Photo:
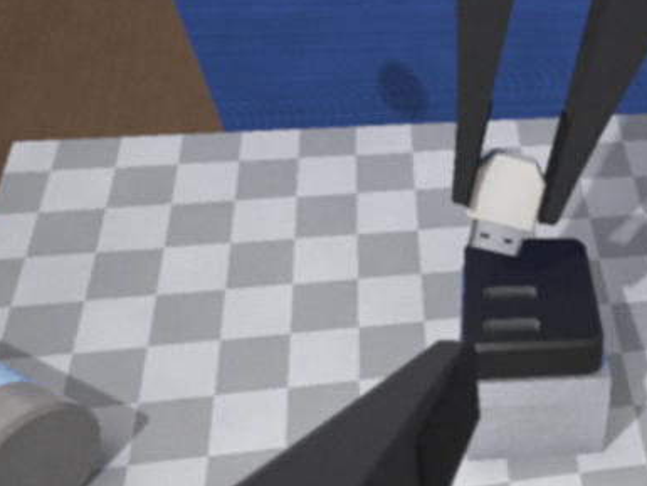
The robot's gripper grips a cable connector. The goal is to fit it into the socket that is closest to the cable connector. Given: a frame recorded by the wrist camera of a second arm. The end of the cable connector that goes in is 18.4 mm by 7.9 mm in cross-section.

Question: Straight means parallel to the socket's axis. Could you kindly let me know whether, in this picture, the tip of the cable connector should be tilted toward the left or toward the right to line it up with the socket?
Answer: The tip should be tilted toward the right.
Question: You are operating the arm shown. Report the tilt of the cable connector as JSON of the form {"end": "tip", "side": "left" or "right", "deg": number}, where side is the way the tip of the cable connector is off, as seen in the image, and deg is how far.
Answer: {"end": "tip", "side": "left", "deg": 15}
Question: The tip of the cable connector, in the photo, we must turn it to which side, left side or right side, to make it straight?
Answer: right
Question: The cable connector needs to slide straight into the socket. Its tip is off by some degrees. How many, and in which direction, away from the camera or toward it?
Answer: 5 degrees, toward the camera.
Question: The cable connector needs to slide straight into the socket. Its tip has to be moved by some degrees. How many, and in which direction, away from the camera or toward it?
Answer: 5 degrees, away from the camera.
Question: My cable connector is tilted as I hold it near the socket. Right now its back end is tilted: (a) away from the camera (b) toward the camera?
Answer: a
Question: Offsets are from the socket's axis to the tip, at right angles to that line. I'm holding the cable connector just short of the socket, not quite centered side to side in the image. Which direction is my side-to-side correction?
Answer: Rightward.
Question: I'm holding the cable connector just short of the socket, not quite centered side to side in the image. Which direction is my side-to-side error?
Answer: Leftward.
